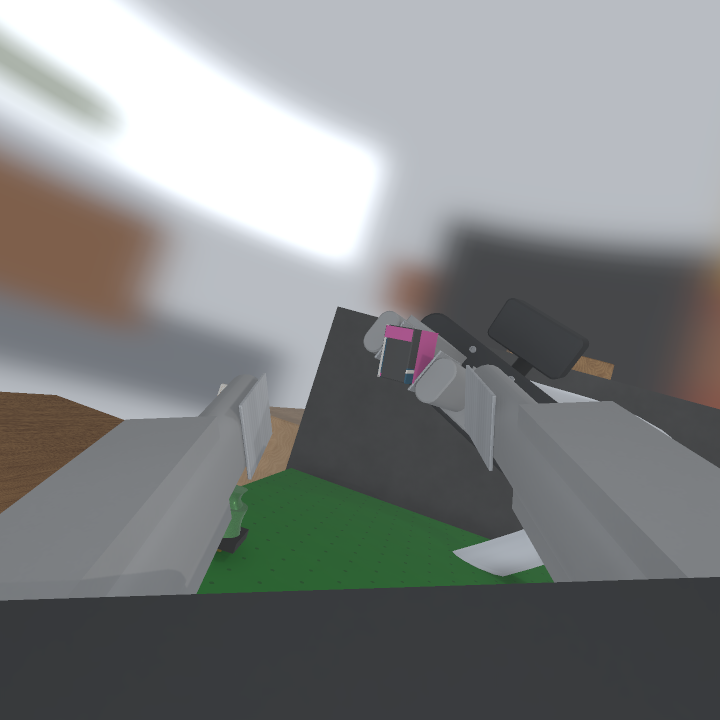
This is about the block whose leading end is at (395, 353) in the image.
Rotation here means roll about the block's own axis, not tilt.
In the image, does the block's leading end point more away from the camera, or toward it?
toward

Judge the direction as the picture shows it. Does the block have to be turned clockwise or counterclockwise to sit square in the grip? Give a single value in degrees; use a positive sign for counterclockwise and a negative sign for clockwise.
-27

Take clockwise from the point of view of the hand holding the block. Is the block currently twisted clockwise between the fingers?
yes
